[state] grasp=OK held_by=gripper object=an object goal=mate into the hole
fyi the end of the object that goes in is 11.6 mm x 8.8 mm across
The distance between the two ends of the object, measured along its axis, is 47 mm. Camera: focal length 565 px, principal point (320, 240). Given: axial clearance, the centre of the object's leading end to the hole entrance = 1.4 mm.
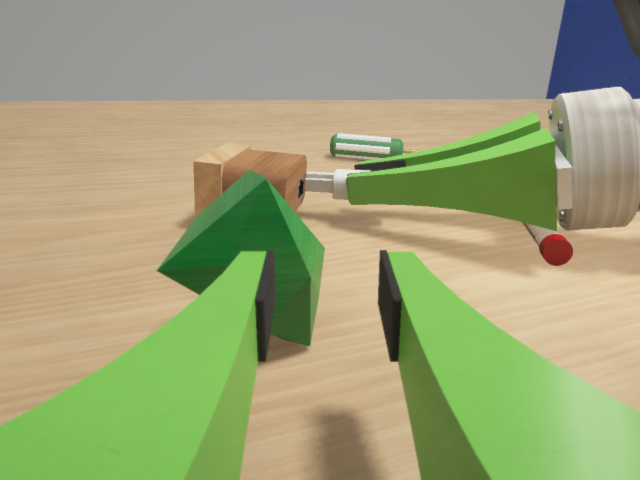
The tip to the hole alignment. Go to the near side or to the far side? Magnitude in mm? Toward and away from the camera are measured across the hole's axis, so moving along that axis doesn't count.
Unclear from this view: probably between 12.0 mm to the near side and 1.0 mm to the near side. I'd look again from closer, or from another side.
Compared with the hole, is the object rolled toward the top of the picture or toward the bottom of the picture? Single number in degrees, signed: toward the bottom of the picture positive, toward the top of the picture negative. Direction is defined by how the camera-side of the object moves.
1
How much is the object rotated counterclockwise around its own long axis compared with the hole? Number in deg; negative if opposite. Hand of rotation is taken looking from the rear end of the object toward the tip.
1
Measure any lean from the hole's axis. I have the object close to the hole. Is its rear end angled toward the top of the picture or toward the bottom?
Top
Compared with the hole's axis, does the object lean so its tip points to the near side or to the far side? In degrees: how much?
2° to the near side
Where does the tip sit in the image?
(306, 182)
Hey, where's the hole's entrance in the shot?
(300, 189)
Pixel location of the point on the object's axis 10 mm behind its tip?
(325, 183)
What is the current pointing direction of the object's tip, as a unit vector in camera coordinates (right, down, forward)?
[-0.99, -0.07, 0.13]
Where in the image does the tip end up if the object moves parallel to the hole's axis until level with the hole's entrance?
(304, 182)
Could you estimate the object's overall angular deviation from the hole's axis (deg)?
4
